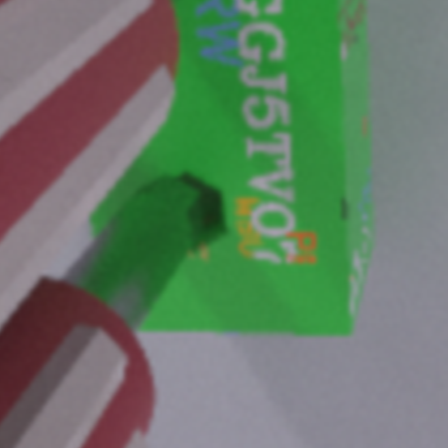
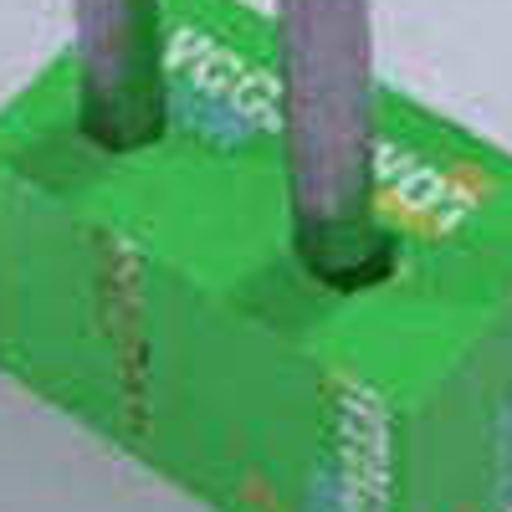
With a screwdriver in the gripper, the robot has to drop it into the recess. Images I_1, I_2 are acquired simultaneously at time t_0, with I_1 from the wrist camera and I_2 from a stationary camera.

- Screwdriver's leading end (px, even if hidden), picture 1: [171, 209]
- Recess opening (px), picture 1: [188, 212]
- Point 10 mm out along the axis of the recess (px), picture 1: [173, 236]
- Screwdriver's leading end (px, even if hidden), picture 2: [334, 240]
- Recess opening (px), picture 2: [353, 252]
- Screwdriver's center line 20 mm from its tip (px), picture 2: [328, 113]
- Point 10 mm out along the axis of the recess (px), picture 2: [352, 191]
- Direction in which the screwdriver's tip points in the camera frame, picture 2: [0.03, 0.78, 0.62]
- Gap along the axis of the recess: 2.7 mm
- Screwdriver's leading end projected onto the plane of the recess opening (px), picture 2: [335, 257]
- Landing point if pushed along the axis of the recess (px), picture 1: [175, 202]

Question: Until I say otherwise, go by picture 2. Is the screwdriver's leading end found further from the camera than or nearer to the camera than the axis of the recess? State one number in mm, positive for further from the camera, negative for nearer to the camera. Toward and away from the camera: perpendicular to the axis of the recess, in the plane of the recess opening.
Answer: -0.5

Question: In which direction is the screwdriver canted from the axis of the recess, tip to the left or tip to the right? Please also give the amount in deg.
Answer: 1 degree right
